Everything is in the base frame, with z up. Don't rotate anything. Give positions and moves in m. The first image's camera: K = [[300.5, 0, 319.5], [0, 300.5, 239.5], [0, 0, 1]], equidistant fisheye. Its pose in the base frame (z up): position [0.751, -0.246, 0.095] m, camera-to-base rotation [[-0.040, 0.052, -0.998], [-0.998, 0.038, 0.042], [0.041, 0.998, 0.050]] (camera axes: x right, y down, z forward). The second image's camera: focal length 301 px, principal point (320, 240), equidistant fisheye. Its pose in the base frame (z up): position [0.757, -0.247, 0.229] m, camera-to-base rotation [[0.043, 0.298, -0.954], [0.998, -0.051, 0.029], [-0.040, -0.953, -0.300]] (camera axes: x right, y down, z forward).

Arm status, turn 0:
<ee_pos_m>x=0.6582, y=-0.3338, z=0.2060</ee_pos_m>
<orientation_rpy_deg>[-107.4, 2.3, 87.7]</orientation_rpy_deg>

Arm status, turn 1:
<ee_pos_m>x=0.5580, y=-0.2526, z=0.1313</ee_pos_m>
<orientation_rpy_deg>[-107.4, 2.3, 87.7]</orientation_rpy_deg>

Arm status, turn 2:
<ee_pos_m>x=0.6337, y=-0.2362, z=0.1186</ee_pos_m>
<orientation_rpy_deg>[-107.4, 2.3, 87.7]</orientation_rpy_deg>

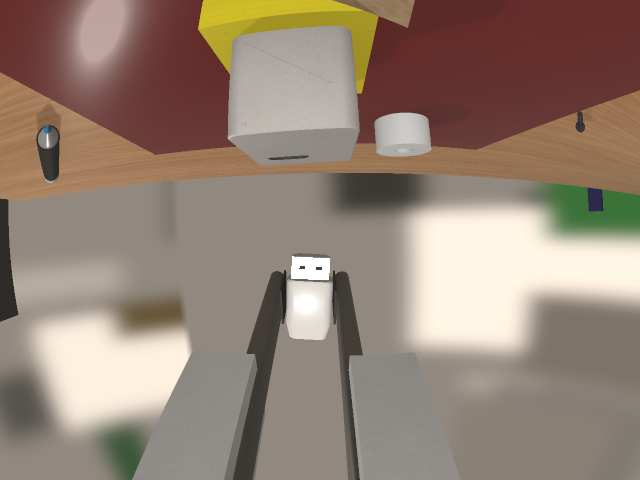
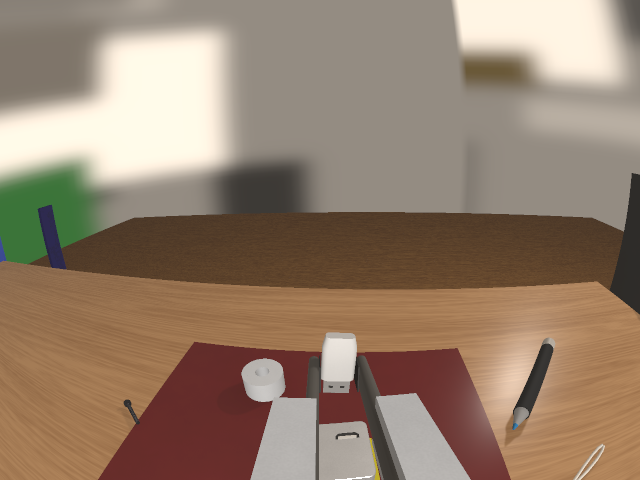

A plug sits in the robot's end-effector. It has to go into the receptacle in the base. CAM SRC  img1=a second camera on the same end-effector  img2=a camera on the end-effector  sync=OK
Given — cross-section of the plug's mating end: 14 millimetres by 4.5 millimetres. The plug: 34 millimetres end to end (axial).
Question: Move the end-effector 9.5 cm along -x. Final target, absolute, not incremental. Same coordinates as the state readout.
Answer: x=0.5387, y=-0.2362, z=0.1186
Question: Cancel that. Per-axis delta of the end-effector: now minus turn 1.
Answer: x=0.0757, y=0.0164, z=-0.0127
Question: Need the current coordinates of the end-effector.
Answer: x=0.6337, y=-0.2362, z=0.1186
